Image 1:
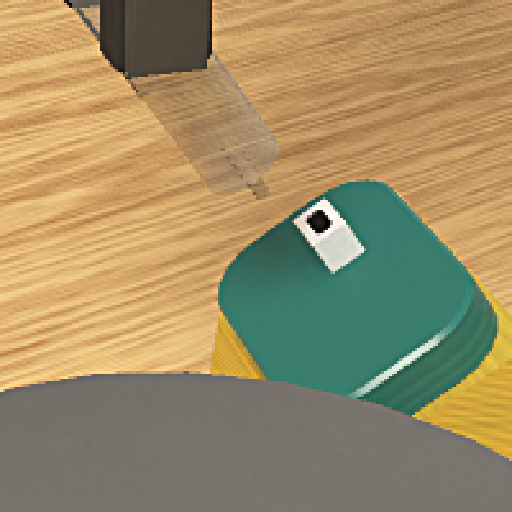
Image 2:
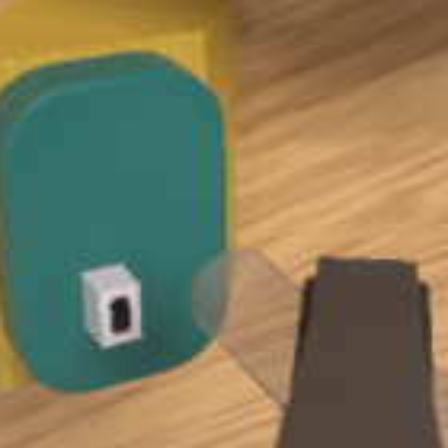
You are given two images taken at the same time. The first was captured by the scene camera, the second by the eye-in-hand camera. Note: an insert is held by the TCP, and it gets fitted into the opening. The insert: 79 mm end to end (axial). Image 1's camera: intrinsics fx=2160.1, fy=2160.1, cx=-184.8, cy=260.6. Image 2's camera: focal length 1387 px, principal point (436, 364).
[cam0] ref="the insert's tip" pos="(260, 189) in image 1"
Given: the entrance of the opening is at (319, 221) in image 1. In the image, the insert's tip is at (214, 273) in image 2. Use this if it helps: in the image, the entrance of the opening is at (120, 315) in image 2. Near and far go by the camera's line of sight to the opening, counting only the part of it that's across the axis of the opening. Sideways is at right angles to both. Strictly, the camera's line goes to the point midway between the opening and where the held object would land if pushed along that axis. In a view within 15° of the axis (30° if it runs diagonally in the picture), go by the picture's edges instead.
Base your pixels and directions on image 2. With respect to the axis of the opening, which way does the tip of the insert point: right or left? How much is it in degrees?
0°
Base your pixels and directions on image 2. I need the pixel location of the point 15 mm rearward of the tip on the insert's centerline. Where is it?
(271, 327)
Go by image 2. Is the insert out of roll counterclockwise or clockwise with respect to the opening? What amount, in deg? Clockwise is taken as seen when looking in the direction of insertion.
Clockwise, 3°
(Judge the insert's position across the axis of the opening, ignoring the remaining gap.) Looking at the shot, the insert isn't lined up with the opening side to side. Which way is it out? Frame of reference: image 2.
Right
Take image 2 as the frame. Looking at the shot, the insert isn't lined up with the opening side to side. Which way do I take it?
Left
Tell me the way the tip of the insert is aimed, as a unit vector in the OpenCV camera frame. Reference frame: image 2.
[-0.56, -0.48, 0.68]
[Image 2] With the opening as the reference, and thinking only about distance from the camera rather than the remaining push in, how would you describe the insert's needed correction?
Further from the camera
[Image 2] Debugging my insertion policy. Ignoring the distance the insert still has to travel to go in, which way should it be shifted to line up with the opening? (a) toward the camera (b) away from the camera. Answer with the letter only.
b
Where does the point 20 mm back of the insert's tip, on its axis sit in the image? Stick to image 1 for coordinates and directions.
(189, 91)
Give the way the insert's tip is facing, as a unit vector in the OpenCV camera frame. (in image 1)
[0.59, 0.68, 0.44]
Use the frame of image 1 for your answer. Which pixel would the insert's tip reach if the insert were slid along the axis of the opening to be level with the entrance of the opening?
(330, 286)
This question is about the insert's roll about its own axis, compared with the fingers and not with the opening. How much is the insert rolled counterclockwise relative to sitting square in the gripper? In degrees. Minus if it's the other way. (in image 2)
-3
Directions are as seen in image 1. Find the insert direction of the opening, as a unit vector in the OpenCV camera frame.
[0.59, 0.68, 0.44]
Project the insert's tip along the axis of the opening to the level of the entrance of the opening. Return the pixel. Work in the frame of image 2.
(146, 207)
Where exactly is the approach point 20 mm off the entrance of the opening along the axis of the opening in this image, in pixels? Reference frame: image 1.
(254, 131)
